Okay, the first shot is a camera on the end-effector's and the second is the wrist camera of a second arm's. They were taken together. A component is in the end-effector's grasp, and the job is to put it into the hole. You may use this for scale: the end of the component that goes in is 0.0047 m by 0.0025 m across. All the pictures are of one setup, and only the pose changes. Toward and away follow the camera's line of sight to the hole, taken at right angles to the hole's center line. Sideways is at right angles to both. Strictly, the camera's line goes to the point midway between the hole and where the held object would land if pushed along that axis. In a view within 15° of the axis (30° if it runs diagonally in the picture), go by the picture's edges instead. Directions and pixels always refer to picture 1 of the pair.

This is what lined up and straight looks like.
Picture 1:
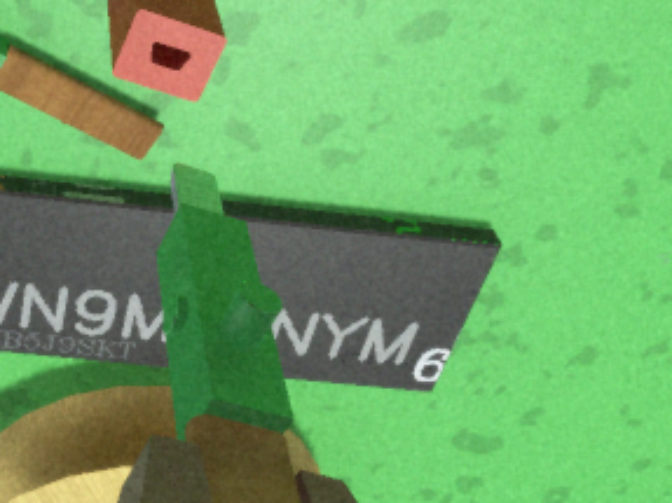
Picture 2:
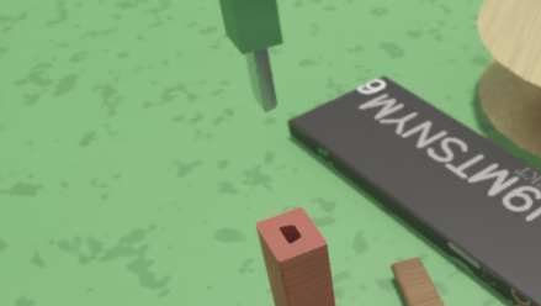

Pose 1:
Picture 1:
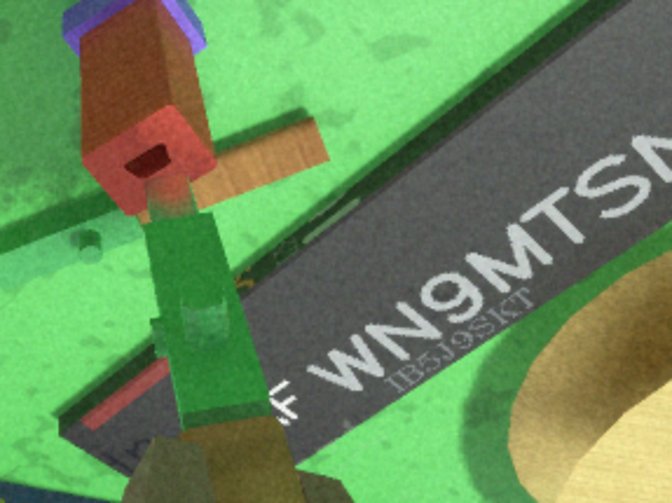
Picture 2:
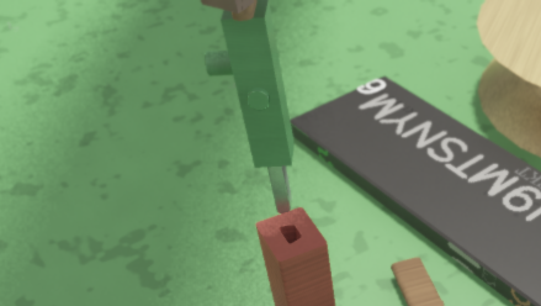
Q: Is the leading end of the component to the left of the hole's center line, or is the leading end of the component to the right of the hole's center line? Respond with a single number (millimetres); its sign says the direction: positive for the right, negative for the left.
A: 1.4
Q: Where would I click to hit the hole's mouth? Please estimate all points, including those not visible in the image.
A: (149, 162)
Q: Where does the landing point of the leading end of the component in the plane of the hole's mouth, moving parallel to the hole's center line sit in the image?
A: (162, 157)

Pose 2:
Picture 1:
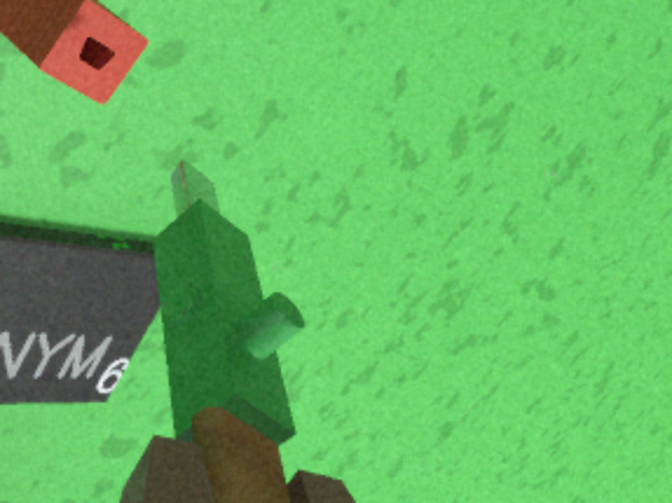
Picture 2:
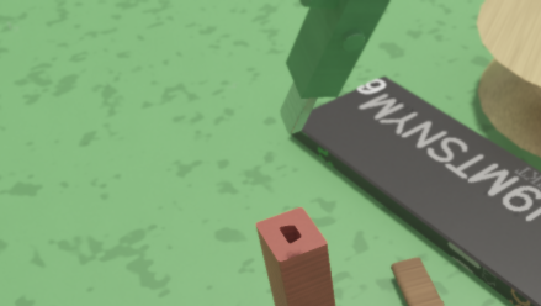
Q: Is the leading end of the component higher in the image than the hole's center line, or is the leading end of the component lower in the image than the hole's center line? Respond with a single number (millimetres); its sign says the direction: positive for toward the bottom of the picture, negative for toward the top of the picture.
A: 3.1
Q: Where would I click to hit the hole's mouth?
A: (95, 54)
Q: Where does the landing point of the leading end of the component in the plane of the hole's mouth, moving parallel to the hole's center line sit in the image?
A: (80, 76)

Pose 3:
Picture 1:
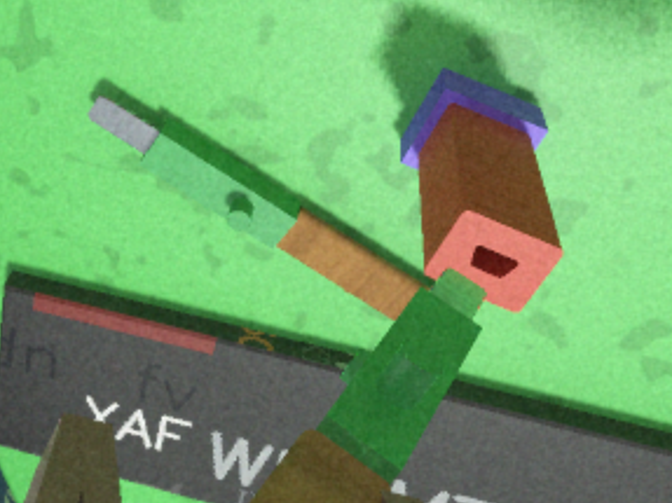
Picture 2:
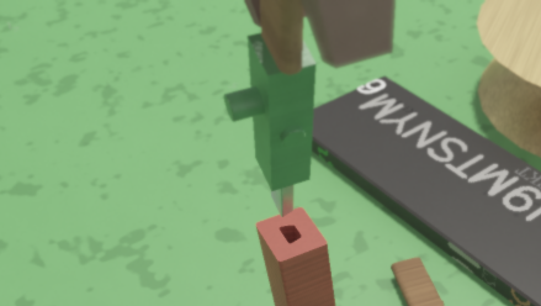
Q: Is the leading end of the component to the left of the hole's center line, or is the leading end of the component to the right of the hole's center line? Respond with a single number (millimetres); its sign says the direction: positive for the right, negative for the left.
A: -3.2
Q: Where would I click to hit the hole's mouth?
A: (492, 262)
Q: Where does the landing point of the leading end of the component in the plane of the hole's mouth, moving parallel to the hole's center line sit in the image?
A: (456, 229)
